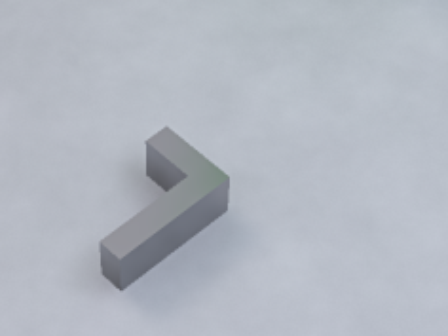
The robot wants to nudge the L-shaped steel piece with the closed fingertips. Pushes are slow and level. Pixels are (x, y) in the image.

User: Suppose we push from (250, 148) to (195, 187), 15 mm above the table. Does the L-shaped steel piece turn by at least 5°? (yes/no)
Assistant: no
